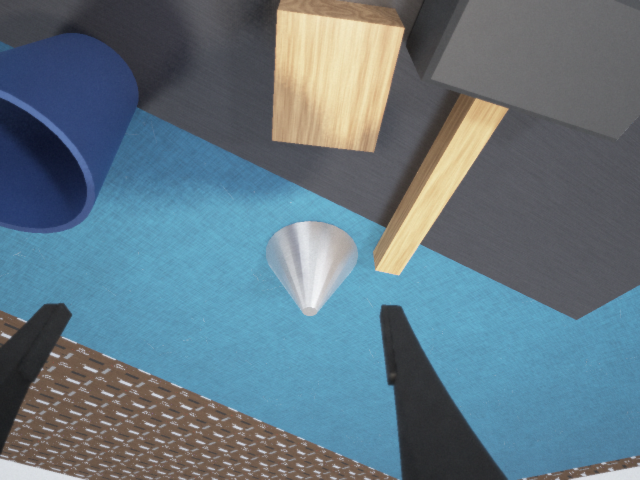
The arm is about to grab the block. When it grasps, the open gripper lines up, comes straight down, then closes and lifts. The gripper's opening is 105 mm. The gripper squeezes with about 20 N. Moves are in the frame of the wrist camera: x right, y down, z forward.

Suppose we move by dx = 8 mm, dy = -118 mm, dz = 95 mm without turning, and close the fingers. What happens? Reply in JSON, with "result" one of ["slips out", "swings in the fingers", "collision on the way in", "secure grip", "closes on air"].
{"result": "collision on the way in"}

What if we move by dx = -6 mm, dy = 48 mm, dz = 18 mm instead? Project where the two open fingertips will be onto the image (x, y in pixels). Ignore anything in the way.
(83, 424) and (357, 426)

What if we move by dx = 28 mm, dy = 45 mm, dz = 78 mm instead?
(213, 366) and (410, 367)

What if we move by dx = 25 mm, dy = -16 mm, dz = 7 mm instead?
(150, 259) and (447, 260)

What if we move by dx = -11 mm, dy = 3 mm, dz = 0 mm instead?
(36, 317) and (347, 319)

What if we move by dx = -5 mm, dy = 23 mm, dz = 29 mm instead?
(100, 350) and (355, 352)

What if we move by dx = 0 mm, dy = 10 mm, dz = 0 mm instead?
(69, 337) and (380, 339)

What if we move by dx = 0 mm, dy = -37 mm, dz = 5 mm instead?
(77, 199) and (378, 200)
